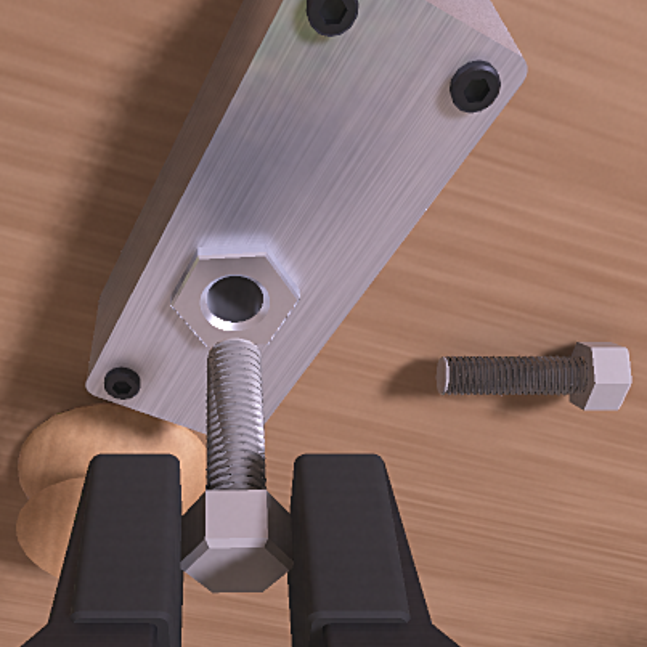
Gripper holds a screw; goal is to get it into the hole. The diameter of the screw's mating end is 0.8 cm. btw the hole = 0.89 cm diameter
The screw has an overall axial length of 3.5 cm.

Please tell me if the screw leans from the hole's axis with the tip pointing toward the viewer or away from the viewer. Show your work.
If it were straight, the screw would be seen about 40° from end-on
It's seen about 47° from end-on
Its rear end leans 47 - 40 = 7° away from the viewer, so its tip points toward the viewer
Final answer: toward
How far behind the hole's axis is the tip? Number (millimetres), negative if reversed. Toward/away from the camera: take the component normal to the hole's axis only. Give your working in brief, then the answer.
Tip at (234,355), hole at (234,303)
Gap along the axis ≈ 12.9 mm
Pushed straight in, it lands at (233,301)
Its miss has a component of 2.0 px toward the viewer
Scale that way ≈ 5.25 px/mm
Offset = 2.0 / 5.25 = 0.4 mm
Final answer: -0.4
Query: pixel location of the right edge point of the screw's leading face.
(261,355)
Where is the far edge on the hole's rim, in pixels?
(235,326)
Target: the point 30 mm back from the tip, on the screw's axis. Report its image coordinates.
(236,533)
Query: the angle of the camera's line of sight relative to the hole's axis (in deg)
37°
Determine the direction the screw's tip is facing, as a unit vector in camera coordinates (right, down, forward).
[0.00, -0.80, 0.60]
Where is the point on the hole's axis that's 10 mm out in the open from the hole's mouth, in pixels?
(235,345)
